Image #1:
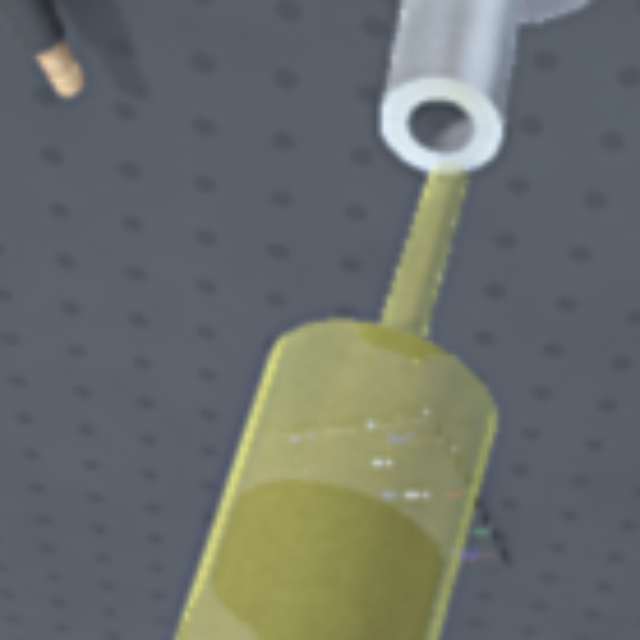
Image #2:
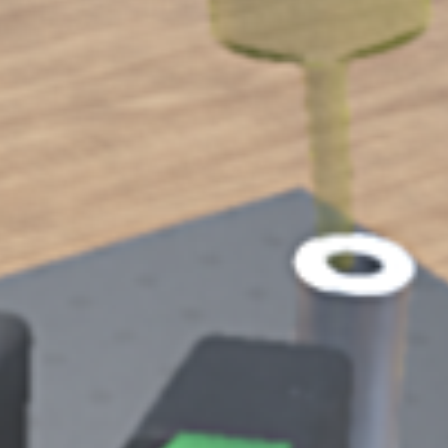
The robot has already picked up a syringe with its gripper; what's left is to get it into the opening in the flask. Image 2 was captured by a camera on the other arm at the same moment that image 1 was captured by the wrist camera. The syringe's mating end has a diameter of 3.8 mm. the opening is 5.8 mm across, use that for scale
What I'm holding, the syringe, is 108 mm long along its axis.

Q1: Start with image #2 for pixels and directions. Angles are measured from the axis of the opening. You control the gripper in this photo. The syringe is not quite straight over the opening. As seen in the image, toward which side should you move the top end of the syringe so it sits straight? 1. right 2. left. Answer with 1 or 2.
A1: 1

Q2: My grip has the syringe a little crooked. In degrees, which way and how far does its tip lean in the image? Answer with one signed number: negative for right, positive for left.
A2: -7°

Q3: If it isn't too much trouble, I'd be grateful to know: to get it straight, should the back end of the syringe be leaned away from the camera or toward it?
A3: Toward

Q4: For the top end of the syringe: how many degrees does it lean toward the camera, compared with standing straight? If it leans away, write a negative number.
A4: -2°

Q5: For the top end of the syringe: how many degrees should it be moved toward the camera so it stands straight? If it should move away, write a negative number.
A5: +2°

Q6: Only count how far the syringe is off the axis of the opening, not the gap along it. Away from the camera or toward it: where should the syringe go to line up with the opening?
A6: Away from it

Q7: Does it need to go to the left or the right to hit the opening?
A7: right
